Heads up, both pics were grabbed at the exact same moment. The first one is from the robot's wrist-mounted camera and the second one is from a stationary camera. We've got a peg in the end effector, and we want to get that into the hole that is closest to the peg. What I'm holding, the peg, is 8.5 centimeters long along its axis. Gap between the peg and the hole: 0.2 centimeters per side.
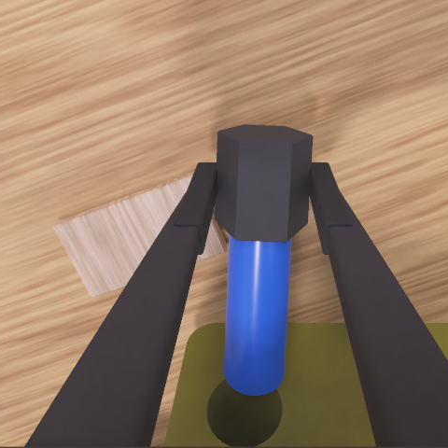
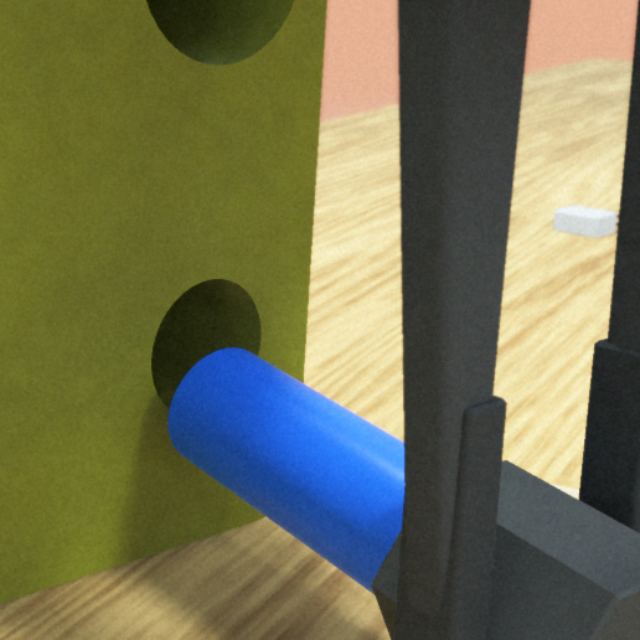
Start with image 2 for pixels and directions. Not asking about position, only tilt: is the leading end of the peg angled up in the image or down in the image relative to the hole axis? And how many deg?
Up, 7.0°
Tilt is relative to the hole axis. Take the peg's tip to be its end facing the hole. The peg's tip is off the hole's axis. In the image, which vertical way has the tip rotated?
Up
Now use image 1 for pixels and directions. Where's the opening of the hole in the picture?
(244, 407)
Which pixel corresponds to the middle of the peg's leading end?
(254, 369)
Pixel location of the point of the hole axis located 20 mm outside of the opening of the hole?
(244, 357)
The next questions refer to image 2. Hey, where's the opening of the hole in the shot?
(208, 349)
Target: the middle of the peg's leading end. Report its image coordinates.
(218, 405)
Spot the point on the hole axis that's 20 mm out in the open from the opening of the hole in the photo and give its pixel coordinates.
(286, 379)
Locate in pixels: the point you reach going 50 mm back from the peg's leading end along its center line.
(429, 542)
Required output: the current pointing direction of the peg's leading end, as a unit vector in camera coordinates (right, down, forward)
[-0.58, -0.32, 0.75]
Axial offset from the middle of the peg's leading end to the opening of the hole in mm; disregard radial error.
7 mm
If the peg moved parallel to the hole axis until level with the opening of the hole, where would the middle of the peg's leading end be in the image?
(193, 394)
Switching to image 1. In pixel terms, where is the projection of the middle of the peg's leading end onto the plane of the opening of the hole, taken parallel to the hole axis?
(254, 385)
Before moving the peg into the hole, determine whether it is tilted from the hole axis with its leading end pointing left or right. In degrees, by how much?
Left, 2.9°
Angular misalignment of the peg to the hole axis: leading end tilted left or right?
Left
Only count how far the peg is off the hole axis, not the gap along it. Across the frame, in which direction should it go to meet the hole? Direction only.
left
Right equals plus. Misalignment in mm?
3 mm
